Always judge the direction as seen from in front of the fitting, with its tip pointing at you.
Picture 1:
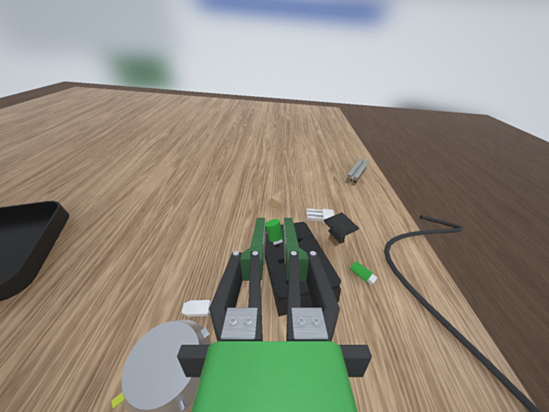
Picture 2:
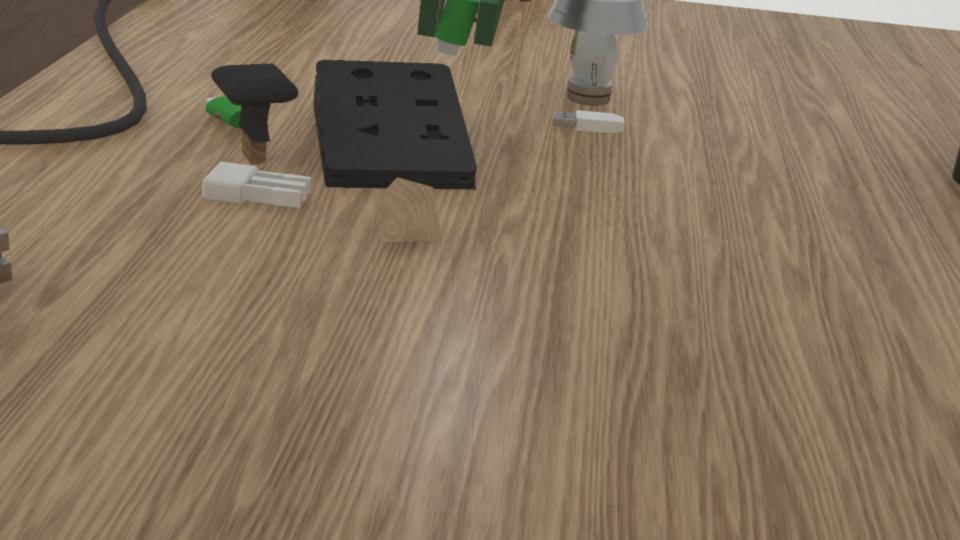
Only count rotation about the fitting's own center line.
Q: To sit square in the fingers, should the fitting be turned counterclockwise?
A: Yes

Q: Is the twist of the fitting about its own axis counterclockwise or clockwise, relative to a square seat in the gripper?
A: Clockwise
